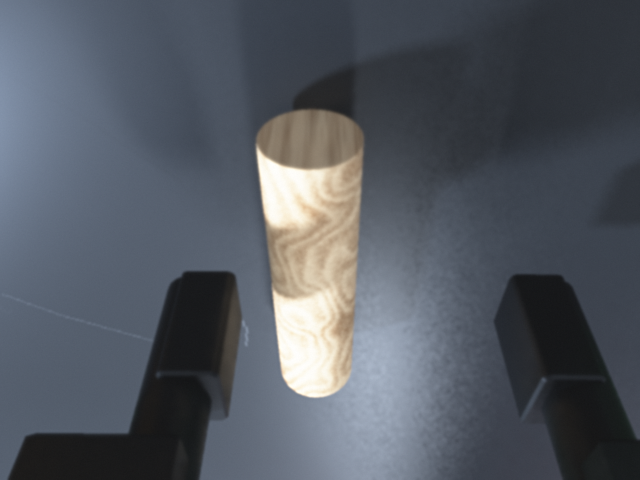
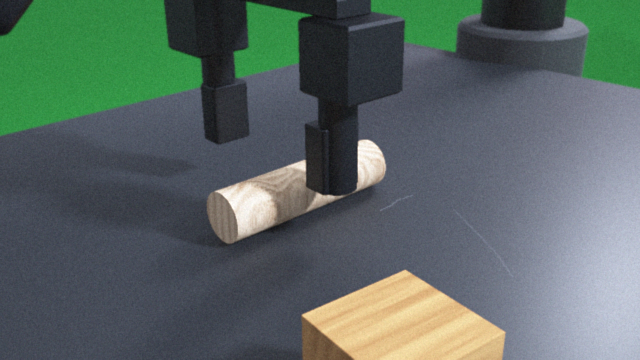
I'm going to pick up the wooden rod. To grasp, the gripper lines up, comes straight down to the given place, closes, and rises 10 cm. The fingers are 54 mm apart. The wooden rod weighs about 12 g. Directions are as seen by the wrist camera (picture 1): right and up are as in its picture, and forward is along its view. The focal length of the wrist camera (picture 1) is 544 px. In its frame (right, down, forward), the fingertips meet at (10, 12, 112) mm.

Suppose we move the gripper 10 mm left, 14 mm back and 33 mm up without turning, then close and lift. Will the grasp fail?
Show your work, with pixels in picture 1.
Open fingertips: (174, 121) and (471, 124)
Their height above the table: 5 mm
Way in: clear.
The fingers overlap it by 14 mm from their tips.
Width at the pads: 18 mm
Once gripped, the pads press on it head-on.
Weight: about 12 g
Center of mass: (313, 275), 34 mm horizontally from the middle of where it's gripped
The pads can hold that.
Answer: No
